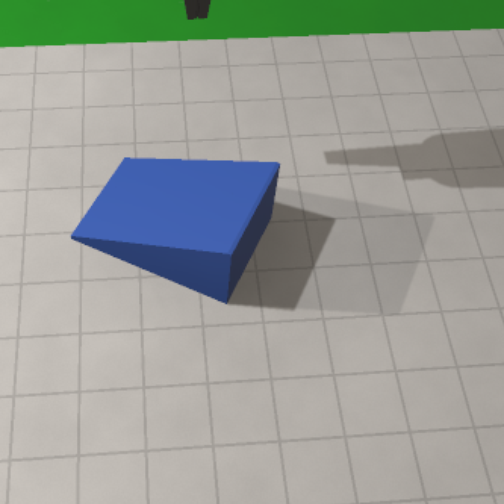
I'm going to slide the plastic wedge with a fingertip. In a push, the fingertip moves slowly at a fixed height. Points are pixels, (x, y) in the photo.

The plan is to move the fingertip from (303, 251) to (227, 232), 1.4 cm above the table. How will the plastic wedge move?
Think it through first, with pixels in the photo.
In the photo, it goes mostly left.
The center of mass is at (195, 220).
The push's line passes through the center of mass.
Pushing left, through the center of mass, slides it with almost no turn.
Answer: It slides along with almost no turn.
